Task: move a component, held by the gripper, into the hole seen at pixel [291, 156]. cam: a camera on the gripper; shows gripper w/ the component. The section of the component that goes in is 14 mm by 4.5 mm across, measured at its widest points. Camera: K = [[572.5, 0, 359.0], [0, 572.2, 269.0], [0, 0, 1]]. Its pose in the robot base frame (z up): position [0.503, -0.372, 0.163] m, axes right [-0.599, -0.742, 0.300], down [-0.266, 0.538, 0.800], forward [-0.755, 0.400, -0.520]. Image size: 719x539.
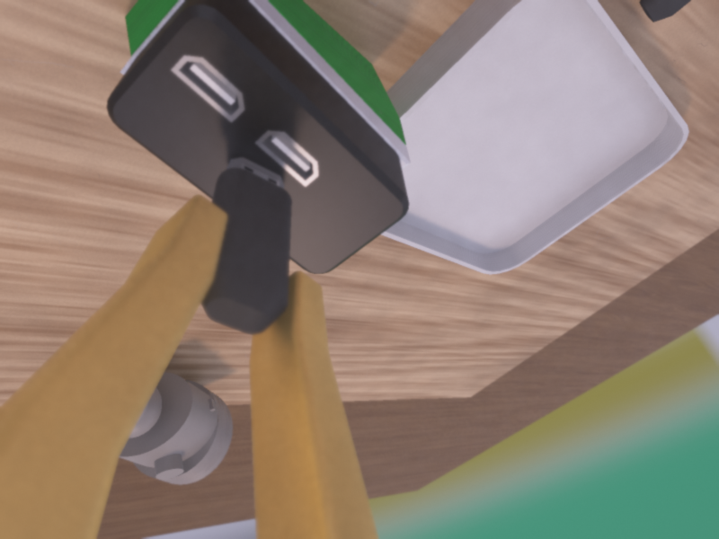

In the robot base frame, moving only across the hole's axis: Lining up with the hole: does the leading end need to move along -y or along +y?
-y
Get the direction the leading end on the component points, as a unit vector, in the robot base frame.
[-0.37, 0.02, -0.93]
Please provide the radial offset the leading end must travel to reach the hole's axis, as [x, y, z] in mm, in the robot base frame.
[-2.3, -9.0, 0.9]
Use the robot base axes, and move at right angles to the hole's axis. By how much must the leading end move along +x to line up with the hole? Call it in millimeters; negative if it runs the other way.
-2
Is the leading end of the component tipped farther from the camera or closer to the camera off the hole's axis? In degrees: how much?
1.0° farther
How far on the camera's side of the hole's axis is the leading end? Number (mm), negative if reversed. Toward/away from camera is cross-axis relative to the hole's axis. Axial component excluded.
-6
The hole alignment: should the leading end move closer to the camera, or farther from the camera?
closer
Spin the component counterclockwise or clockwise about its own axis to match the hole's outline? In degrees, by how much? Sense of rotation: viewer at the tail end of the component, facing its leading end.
15.1° clockwise
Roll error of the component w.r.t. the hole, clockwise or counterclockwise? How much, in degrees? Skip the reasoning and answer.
15.1° counterclockwise
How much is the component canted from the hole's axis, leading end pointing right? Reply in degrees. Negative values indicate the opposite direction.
-0.8
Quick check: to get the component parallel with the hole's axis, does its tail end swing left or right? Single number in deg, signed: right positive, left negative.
-0.8
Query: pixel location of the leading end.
(257, 173)
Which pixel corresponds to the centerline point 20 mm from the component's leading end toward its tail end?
(251, 220)
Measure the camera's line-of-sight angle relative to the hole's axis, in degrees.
28.9
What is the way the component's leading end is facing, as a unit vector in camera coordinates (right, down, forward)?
[-0.07, -0.63, 0.77]
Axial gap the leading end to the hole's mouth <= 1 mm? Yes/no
yes
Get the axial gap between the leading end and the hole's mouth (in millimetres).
0
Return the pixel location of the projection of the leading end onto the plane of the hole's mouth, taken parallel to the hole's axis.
(257, 172)
